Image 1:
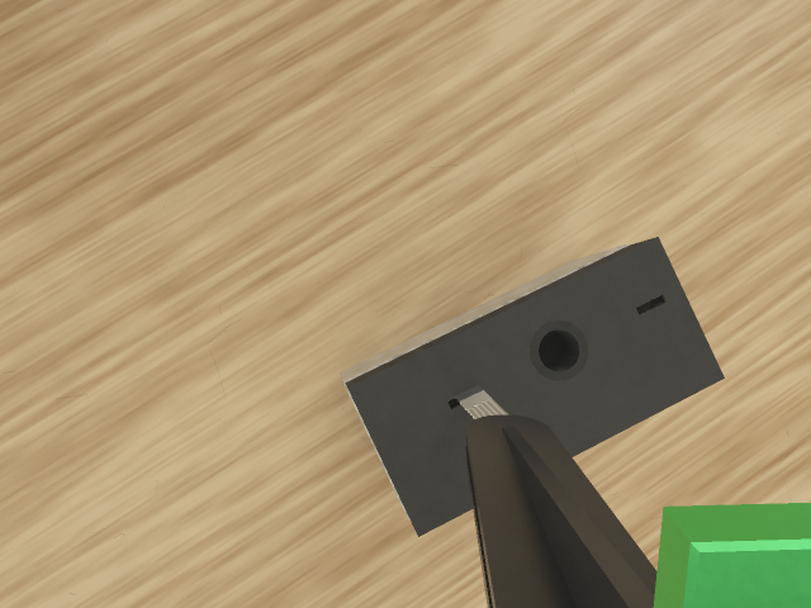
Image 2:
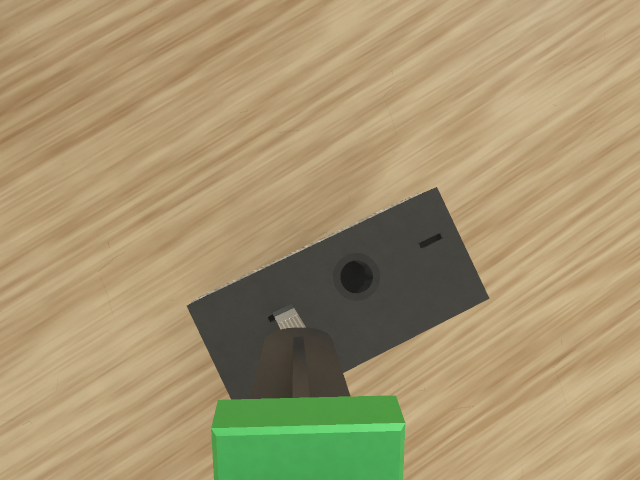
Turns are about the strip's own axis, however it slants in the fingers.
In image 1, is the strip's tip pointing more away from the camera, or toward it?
away

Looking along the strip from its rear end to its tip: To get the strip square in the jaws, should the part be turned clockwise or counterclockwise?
clockwise

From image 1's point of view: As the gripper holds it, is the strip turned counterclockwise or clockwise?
counterclockwise

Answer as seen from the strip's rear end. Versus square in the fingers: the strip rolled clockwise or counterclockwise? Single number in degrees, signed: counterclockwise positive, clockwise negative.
21
